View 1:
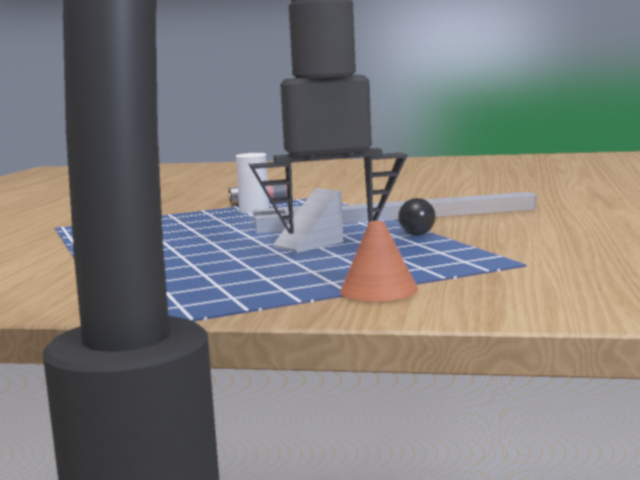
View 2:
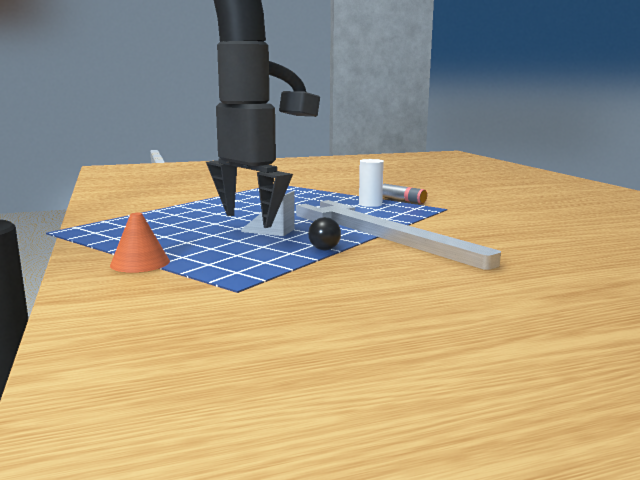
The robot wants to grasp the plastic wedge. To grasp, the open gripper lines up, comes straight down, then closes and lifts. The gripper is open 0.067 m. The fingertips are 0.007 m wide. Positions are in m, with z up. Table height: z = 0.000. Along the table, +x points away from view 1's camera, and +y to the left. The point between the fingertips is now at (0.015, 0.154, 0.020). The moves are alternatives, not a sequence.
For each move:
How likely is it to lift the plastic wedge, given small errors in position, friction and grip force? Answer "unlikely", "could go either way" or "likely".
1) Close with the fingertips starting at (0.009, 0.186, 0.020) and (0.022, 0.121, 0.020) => unlikely
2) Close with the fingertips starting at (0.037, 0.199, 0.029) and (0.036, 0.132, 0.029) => unlikely
